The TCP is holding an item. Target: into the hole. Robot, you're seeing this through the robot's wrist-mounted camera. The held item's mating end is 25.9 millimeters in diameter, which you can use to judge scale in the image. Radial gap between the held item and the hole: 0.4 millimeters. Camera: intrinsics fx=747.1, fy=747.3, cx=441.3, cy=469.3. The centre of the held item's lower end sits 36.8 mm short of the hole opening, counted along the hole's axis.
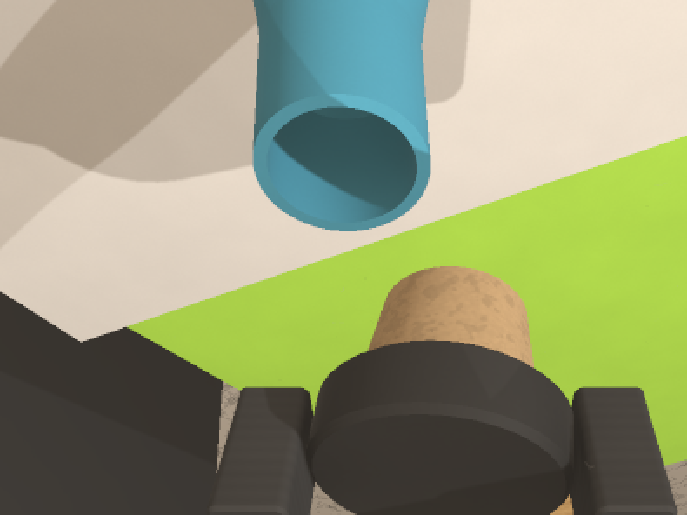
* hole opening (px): [343, 169]
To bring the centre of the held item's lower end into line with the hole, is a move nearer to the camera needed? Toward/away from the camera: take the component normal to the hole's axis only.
no
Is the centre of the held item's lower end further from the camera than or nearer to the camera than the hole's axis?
nearer
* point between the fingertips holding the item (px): [441, 422]
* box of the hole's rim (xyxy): [267, 106, 417, 222]
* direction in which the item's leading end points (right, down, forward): [0.09, -0.87, 0.48]
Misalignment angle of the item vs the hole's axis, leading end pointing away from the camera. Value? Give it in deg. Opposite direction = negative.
+5
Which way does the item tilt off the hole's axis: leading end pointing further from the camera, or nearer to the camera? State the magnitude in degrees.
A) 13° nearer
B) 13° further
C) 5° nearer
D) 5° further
D
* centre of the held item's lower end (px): [455, 318]
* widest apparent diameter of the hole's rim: 150 px
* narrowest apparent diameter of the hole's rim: 115 px
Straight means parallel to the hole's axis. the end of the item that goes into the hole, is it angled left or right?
right
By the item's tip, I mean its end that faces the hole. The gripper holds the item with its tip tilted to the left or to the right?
The tip is tilted to the right.
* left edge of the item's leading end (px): [384, 312]
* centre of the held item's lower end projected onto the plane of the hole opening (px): [440, 142]
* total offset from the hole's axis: 18 mm
